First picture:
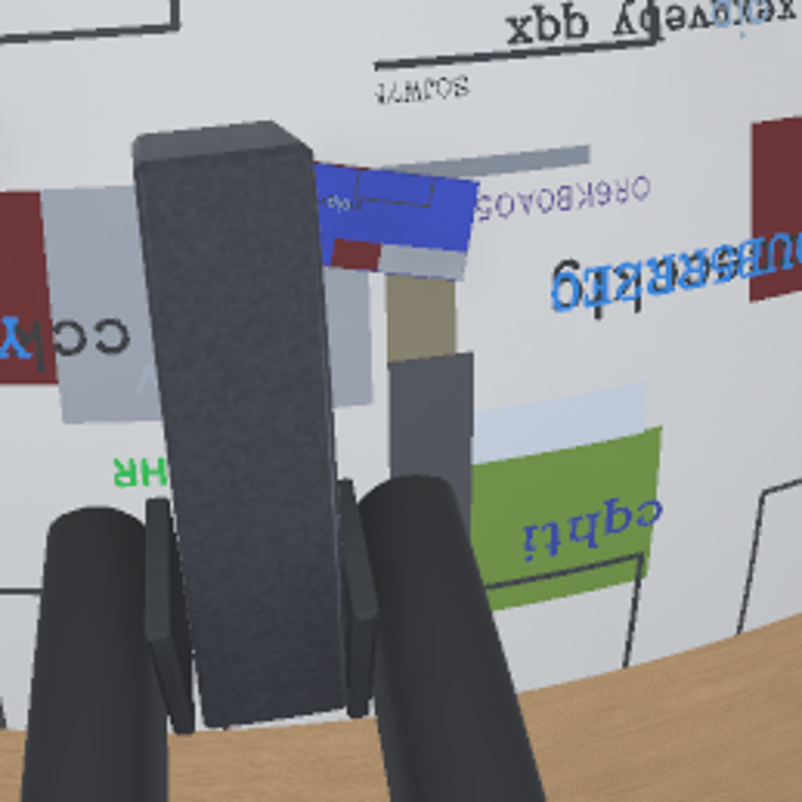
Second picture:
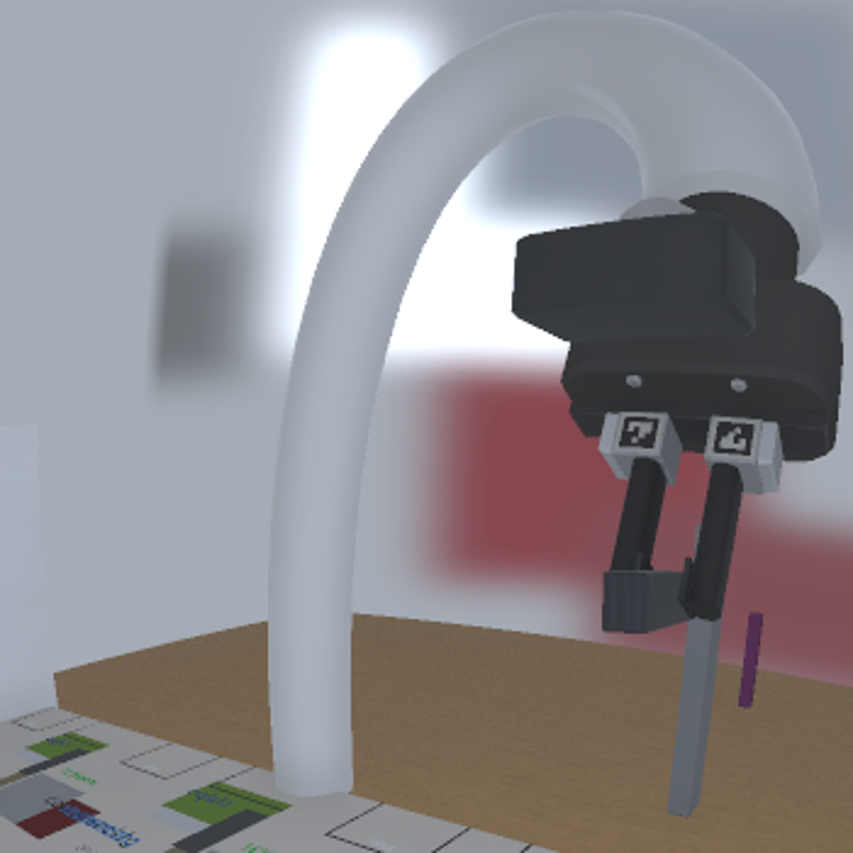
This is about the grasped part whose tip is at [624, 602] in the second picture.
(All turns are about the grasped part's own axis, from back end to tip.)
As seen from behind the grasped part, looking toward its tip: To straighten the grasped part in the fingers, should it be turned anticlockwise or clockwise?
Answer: Anticlockwise
